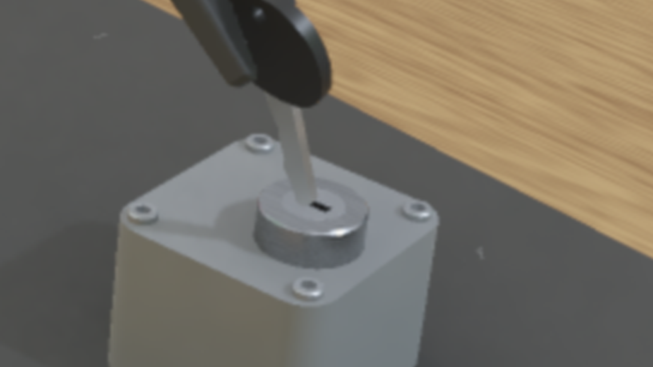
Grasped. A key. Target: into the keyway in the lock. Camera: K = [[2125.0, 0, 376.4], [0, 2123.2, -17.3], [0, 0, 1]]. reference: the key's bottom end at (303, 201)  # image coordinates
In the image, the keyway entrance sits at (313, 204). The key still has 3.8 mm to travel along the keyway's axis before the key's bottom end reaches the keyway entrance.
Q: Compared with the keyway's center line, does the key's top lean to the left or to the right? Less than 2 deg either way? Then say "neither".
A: left
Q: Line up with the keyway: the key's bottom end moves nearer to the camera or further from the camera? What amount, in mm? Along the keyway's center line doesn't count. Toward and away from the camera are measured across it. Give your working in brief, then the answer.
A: Leading end at (303, 201), keyway at (313, 204)
Gap along the axis ≈ 3.8 mm
Pushed straight in, it lands at (301, 218)
Its miss has a component of 15.6 px nearer to the camera
Scale that way ≈ 2.47 px/mm
Offset = 15.6 / 2.47 = 6.3 mm
=> further, 6.3 mm
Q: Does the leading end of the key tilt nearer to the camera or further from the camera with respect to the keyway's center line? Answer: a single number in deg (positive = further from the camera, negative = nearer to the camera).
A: 20
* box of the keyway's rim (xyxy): [294, 194, 332, 213]
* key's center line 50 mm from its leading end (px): (266, 26)
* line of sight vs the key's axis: 42 deg
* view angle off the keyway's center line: 60 deg
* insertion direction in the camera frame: [-0.12, 0.91, 0.40]
